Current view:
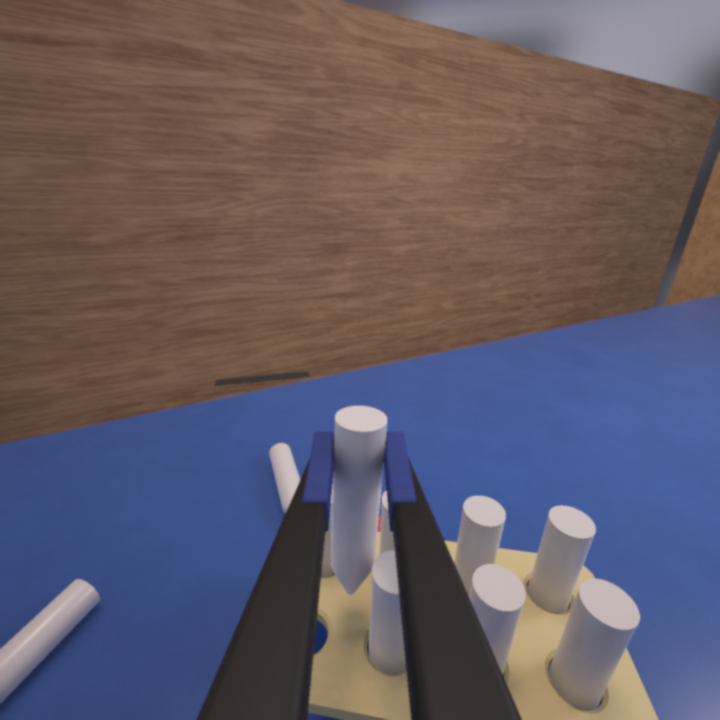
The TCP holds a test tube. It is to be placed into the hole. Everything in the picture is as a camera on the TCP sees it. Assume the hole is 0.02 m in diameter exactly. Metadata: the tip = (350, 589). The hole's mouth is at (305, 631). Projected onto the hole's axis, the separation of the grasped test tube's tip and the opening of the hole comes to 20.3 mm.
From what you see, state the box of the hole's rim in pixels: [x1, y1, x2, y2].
[283, 608, 328, 655]

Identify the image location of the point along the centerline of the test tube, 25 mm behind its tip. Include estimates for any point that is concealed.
(353, 546)

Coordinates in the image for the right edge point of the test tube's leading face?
(355, 589)

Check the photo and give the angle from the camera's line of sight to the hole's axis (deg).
32°

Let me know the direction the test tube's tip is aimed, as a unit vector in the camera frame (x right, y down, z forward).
[-0.05, 0.93, 0.36]

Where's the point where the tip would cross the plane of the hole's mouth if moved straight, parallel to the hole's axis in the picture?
(350, 619)

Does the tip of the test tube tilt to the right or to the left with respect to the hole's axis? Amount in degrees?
Left, 2°

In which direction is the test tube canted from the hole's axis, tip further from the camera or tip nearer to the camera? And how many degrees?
Nearer, 3°

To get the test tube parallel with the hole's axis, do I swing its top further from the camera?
No

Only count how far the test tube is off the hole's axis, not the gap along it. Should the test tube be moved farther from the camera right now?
No

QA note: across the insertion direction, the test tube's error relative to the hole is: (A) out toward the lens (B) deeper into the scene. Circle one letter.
B

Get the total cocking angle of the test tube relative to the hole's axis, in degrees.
4°
